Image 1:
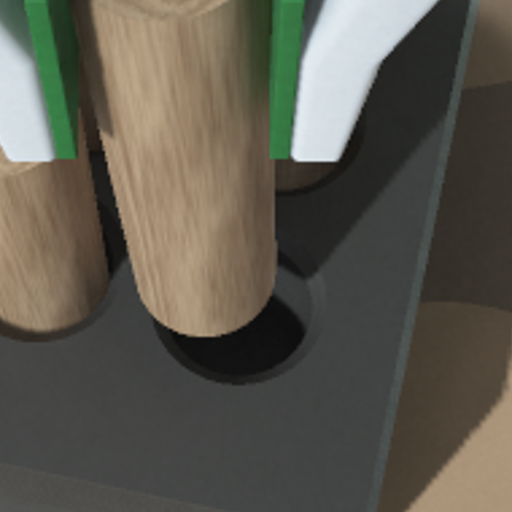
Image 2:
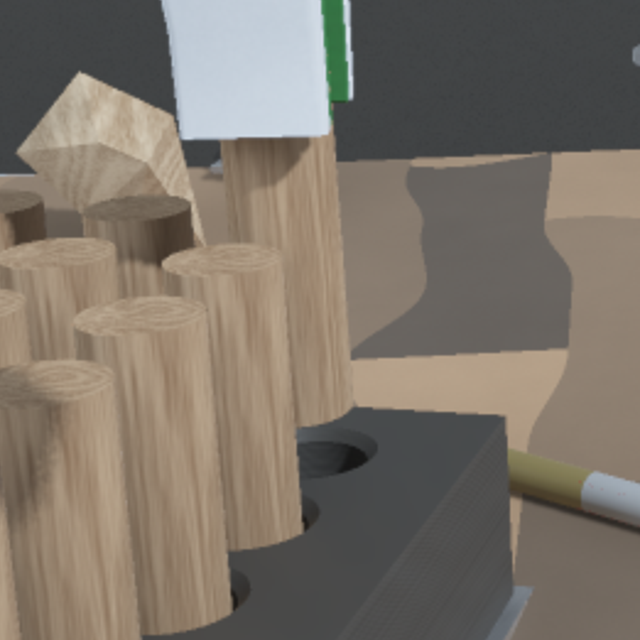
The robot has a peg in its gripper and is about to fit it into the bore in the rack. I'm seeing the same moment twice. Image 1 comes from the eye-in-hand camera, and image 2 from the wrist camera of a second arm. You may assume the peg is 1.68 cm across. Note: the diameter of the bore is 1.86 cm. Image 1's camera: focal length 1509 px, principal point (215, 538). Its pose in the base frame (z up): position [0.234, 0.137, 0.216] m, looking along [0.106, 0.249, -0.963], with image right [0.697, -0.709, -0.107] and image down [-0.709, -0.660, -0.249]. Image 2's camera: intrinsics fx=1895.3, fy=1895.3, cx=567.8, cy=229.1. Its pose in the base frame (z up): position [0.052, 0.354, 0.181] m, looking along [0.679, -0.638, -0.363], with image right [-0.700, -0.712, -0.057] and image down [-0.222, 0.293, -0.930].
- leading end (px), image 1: (205, 270)
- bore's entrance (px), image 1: (238, 301)
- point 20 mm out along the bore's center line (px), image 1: (241, 233)
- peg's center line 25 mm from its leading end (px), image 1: (193, 173)
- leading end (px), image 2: (299, 406)
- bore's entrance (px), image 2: (308, 452)
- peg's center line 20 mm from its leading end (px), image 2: (289, 284)
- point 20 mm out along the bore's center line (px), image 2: (299, 332)
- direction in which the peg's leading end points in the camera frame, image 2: [0.03, 0.95, 0.30]
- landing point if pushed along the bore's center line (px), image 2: (303, 462)
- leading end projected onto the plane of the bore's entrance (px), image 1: (206, 300)

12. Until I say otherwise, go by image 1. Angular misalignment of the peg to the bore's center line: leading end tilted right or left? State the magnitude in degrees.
right, 2.5 deg

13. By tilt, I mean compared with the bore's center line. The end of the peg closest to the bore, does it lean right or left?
It leans right.

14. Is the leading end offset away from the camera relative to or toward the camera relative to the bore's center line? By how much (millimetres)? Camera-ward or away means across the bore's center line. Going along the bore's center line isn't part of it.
0.0 mm
